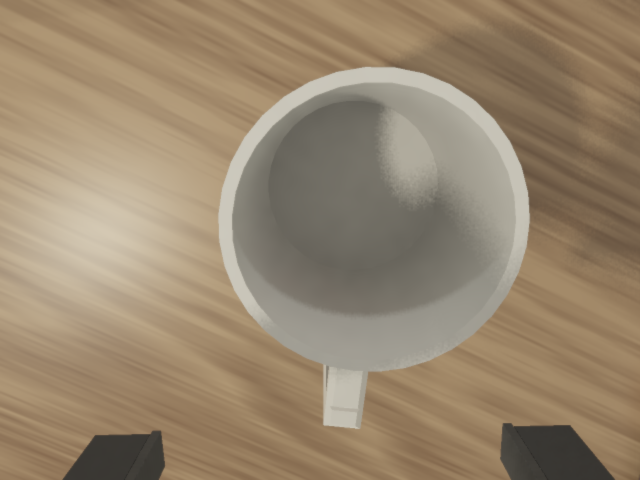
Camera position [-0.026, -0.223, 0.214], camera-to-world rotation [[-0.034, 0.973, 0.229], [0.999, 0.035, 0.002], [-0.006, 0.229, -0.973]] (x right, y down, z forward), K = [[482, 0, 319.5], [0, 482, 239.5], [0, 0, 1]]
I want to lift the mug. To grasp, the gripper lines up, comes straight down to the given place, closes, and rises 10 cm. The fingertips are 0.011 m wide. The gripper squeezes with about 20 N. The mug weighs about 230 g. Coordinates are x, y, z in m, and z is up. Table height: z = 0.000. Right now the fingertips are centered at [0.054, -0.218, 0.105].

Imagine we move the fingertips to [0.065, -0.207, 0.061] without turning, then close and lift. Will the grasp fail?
No.

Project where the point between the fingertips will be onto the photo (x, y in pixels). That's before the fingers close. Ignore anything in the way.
[357, 392]
